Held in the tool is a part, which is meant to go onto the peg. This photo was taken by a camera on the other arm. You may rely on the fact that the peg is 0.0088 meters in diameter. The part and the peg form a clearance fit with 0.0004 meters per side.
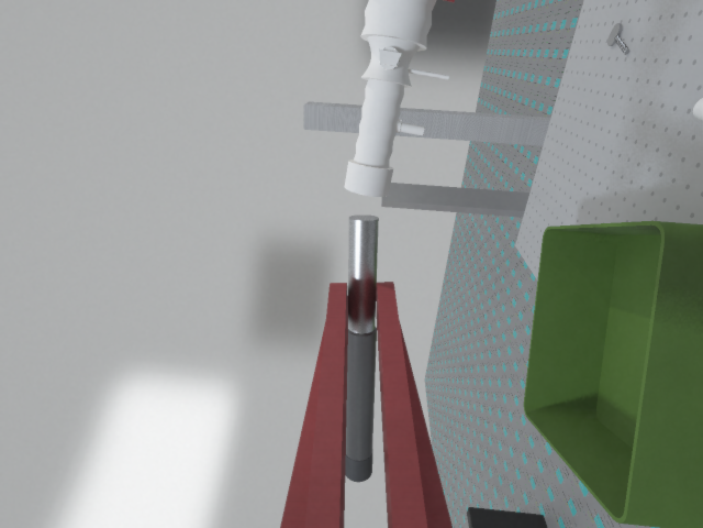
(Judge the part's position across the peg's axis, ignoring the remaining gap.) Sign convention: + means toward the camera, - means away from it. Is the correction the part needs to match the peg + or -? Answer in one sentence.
The correction is +.
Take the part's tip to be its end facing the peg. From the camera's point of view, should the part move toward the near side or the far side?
Toward the near side.
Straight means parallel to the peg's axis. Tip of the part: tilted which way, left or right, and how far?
9° to the left
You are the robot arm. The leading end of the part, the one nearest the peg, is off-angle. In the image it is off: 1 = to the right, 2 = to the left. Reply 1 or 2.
2
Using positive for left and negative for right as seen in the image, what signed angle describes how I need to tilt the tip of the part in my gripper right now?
-9°
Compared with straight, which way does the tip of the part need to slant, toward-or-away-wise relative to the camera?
Toward the camera
